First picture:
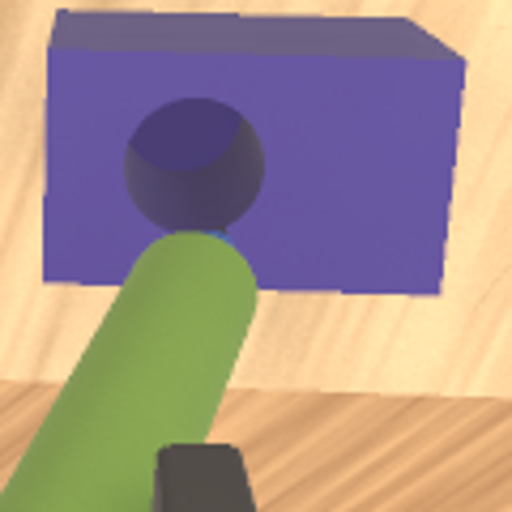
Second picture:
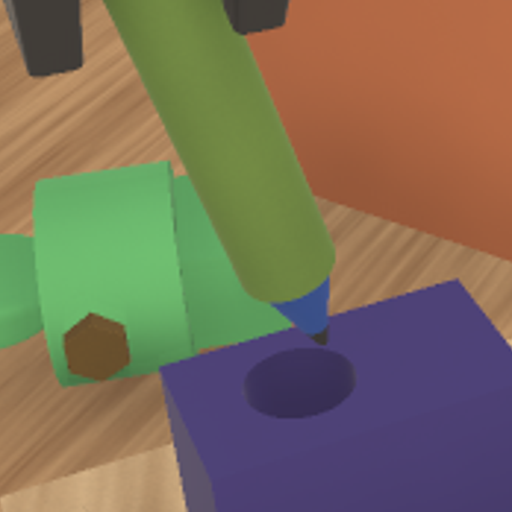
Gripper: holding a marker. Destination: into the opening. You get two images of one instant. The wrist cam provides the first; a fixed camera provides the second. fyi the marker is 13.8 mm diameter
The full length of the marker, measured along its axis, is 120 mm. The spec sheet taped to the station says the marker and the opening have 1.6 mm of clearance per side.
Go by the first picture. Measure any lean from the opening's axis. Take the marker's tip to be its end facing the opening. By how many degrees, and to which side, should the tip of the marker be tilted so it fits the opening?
14.0° to the left

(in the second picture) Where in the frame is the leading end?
(323, 342)

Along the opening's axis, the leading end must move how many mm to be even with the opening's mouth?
9.9 mm

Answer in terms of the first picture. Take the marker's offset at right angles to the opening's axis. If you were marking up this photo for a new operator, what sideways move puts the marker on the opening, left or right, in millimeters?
Left, 2.9 mm

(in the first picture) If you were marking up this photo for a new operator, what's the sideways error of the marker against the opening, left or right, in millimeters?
Right, 2.9 mm

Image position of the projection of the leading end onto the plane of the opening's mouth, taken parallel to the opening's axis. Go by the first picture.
(216, 211)

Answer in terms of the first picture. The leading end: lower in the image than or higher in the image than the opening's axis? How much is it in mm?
5.5 mm lower

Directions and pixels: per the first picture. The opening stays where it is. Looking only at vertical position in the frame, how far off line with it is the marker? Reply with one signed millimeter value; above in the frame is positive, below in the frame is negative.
-5.5 mm

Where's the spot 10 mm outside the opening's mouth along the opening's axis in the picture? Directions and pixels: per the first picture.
(198, 187)

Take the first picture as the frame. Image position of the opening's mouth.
(194, 167)

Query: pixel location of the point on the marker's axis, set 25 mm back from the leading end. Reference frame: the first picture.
(177, 325)

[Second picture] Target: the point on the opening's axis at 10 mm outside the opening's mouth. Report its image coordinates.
(291, 327)

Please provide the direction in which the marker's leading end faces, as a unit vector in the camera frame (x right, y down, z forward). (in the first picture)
[0.29, -0.43, 0.86]

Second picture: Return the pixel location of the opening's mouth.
(299, 382)

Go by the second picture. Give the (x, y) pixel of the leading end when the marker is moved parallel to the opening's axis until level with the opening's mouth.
(330, 396)

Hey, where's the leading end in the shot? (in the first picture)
(221, 233)

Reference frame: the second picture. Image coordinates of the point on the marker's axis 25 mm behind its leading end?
(268, 222)

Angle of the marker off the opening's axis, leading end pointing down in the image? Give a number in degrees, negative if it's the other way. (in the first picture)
-7.2

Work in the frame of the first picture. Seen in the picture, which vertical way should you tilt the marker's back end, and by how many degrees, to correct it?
Up, 7.2°
